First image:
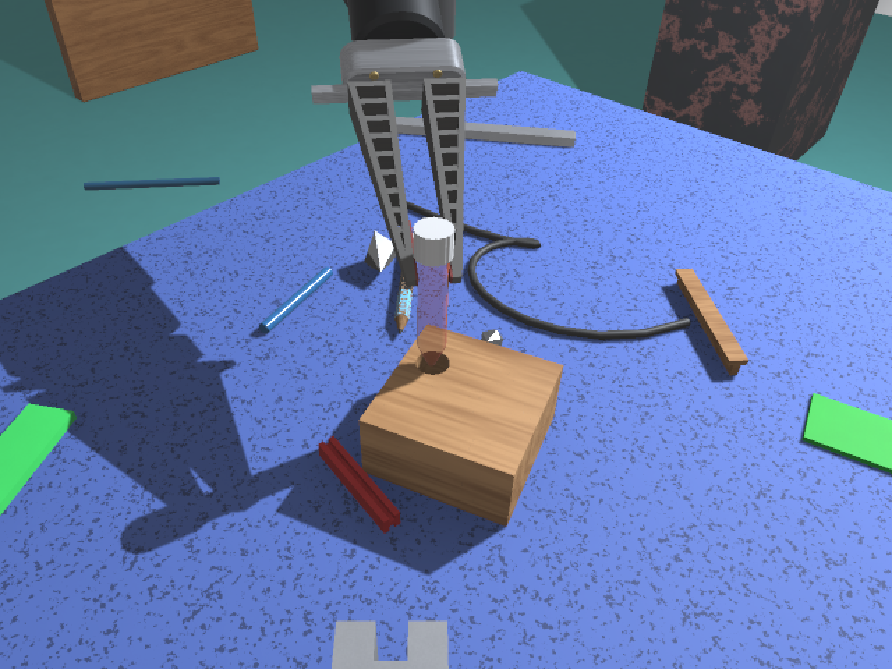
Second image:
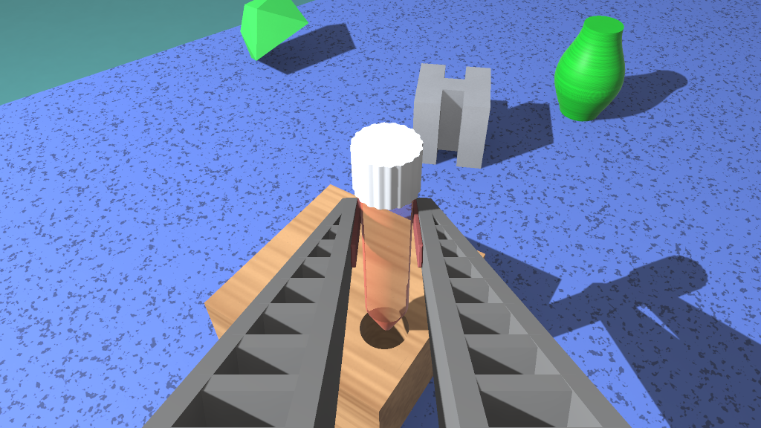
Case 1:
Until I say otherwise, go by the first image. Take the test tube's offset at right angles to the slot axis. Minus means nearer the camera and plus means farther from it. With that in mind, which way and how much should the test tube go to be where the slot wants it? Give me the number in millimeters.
+0.7 mm

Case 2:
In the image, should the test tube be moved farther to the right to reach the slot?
Yes

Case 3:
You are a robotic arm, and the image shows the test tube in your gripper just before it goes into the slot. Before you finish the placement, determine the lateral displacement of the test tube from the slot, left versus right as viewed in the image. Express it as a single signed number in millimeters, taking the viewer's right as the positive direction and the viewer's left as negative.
-0.8 mm
